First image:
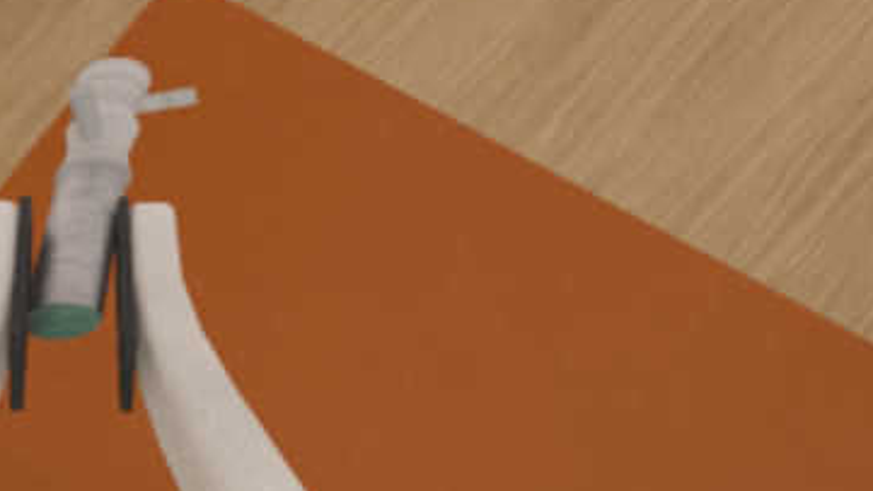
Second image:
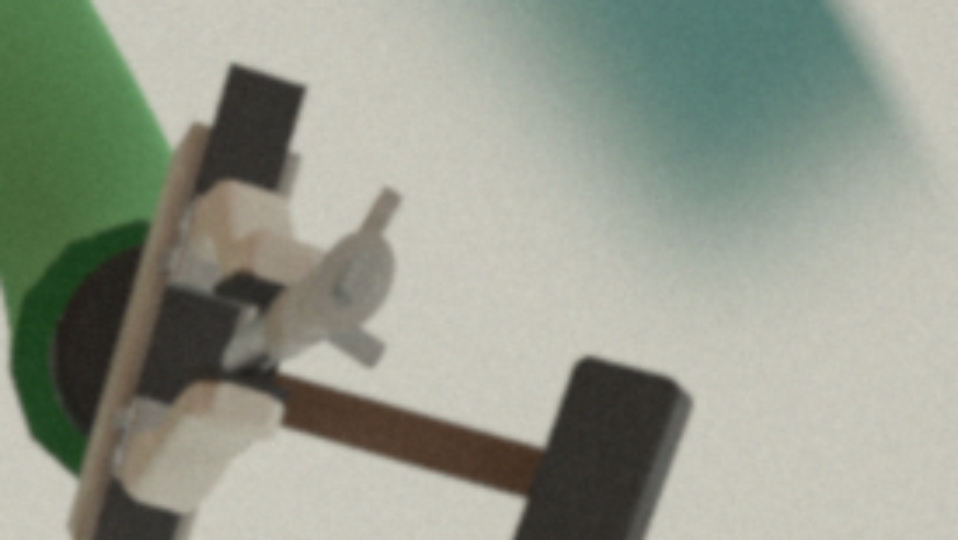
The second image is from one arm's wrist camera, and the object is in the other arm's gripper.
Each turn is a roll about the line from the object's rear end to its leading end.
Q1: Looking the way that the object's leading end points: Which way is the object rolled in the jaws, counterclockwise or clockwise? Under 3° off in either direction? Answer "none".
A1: counterclockwise
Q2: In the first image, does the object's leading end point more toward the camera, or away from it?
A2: away
